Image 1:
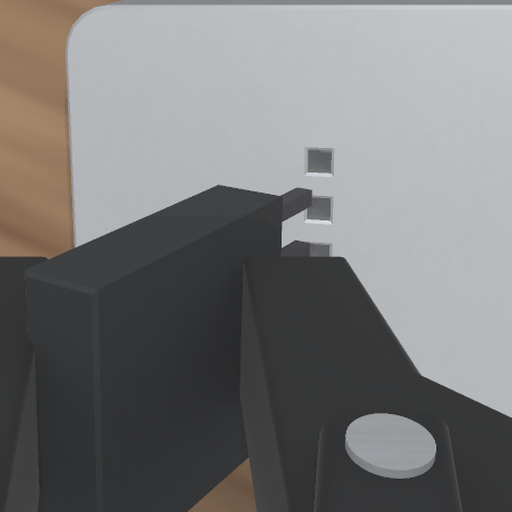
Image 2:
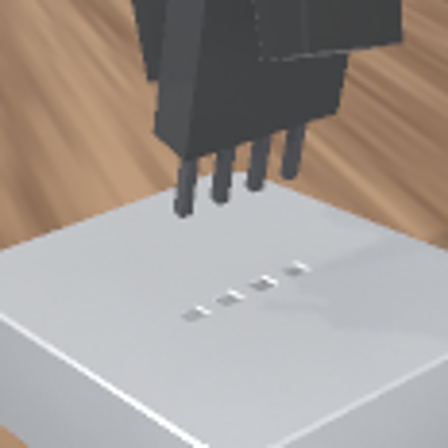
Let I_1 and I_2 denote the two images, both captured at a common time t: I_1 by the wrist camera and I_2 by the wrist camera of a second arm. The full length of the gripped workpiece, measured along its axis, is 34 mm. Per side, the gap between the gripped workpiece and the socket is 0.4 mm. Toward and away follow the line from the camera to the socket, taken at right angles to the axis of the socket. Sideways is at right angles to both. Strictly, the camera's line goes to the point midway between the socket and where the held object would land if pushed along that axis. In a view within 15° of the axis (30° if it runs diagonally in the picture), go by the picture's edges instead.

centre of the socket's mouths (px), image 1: (317, 233)
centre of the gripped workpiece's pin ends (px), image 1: (301, 275)
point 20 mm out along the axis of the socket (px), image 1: (284, 302)
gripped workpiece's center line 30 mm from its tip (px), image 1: (103, 405)
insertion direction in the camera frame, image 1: [0.30, -0.24, 0.92]
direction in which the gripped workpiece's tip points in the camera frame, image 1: [0.58, -0.22, 0.78]
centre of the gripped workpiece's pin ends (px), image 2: (237, 194)
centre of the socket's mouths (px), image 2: (245, 290)
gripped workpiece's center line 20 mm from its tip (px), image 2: (259, 46)
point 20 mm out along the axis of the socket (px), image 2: (231, 133)
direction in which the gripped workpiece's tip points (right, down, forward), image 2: [-0.13, 0.83, 0.54]
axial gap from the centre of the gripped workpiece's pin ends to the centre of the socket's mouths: 12.3 mm
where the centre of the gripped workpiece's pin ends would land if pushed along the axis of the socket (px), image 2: (245, 289)
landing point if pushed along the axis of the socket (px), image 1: (320, 235)

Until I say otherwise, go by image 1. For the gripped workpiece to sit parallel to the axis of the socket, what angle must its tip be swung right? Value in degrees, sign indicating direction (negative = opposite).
-16.3

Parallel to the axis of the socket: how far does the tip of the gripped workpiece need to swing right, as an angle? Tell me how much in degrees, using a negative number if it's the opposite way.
-16.3

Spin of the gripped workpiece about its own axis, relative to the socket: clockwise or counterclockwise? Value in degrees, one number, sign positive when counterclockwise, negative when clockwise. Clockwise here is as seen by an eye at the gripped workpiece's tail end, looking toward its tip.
-1.4

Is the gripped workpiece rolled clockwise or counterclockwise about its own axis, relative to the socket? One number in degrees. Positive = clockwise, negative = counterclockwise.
1.4

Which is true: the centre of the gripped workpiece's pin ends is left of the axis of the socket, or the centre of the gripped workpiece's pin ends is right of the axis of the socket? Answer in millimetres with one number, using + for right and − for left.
0.3

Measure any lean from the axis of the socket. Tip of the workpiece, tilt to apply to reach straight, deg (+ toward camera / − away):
-7.6°

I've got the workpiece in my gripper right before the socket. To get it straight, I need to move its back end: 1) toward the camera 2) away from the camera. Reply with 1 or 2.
1

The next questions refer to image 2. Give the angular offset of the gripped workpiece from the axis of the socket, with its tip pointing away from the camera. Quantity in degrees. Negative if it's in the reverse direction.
14.3

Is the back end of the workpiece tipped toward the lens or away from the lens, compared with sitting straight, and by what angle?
Toward the lens, 14.3°
